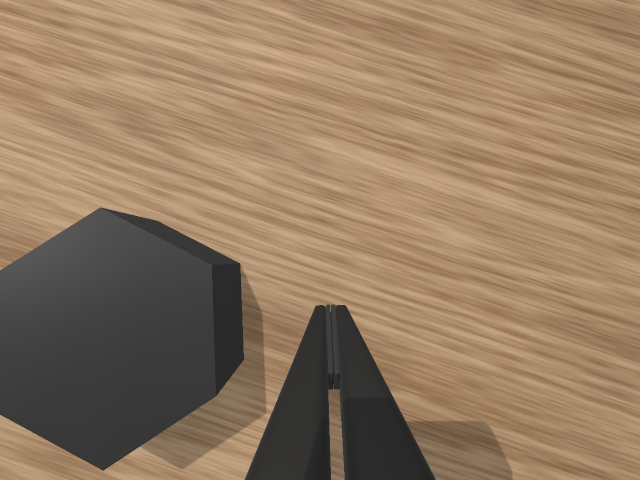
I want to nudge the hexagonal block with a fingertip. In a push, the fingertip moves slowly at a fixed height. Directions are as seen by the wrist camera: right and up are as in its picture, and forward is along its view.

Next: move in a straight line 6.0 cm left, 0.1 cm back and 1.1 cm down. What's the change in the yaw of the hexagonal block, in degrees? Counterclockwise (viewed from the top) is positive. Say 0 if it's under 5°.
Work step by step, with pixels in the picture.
The push goes from (330, 312) to (172, 342).
In the picture, it goes mostly left.
The center of mass is at (135, 324). Projected to the push's height, it's at (143, 321).
The push's line passes below the center of mass.
Pushing left, below the center of mass, turns it clockwise.
Answer: -32
